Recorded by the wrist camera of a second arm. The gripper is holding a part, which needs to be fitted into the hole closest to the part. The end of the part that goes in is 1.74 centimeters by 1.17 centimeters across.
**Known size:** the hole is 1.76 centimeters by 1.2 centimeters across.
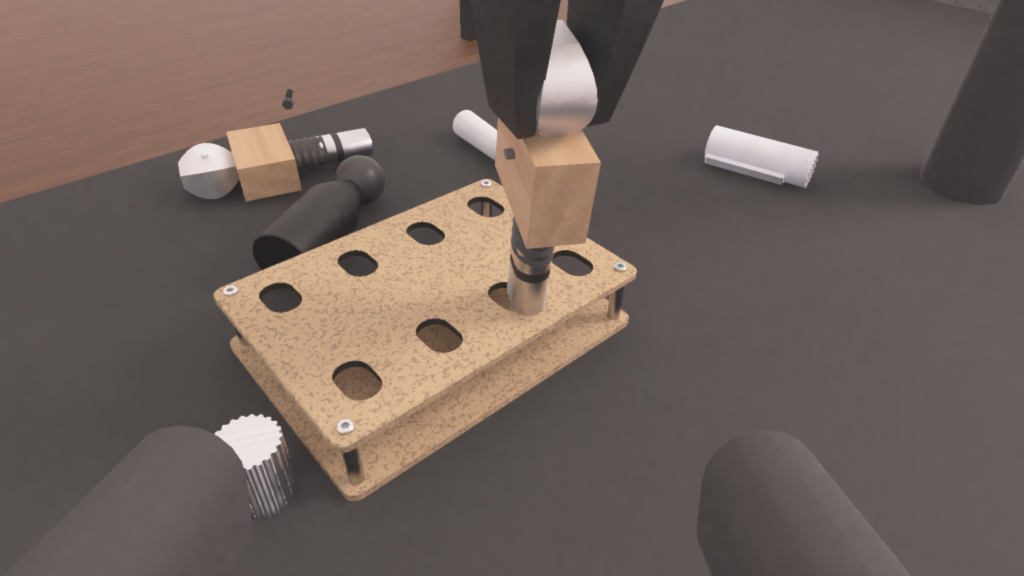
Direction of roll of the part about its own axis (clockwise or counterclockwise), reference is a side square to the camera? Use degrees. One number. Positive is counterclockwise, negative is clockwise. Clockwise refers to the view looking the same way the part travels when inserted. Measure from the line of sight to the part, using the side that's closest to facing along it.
18
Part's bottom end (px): (525, 298)
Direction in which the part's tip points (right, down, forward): [-0.07, 0.73, 0.68]
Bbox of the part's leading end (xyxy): [508, 282, 543, 315]
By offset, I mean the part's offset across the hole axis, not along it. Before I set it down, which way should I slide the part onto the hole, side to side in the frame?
Left
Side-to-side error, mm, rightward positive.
5.5 mm
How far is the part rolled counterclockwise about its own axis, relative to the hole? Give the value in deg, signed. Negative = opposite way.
-28
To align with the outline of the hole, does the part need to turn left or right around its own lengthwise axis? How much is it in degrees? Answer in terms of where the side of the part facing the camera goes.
28° right
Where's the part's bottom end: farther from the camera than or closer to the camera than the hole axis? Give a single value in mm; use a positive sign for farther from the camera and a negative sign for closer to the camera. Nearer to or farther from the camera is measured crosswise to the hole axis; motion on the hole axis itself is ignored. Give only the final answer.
-2.5
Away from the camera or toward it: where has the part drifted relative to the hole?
Toward it
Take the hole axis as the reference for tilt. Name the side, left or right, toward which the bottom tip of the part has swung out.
left
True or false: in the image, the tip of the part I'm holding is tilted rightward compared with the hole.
False
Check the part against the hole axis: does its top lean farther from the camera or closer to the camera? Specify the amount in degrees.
4° closer
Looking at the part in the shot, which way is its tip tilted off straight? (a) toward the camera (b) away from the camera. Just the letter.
b
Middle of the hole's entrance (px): (510, 296)
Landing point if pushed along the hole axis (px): (525, 301)
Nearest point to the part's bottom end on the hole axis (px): (510, 293)
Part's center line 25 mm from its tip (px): (532, 242)
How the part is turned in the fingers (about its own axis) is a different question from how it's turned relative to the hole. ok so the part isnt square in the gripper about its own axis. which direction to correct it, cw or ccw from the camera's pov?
ccw
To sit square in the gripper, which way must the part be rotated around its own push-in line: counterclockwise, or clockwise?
It must be rotated counterclockwise, by 13 degrees.
